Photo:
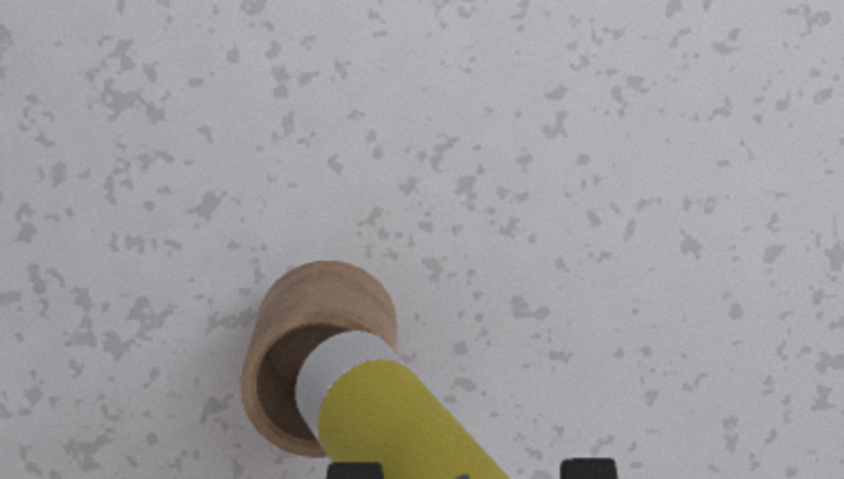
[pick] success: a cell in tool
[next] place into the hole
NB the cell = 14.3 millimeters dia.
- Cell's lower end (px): [347, 382]
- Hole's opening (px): [318, 385]
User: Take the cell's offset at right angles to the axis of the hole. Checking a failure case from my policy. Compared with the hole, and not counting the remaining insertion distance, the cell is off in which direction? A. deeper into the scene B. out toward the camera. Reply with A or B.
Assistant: B
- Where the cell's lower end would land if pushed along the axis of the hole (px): [348, 370]
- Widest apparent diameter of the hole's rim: 125 px
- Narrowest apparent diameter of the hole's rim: 116 px
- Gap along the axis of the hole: 0.3 cm
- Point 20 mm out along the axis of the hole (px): [307, 467]
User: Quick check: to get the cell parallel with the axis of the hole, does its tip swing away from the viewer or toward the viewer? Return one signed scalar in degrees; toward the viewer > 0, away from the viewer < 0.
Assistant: 5.3
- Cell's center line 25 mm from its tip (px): [415, 469]
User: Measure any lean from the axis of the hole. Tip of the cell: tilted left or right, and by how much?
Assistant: Left by 20.3°
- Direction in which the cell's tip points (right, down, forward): [-0.41, -0.10, 0.91]
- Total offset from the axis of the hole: 0.5 cm
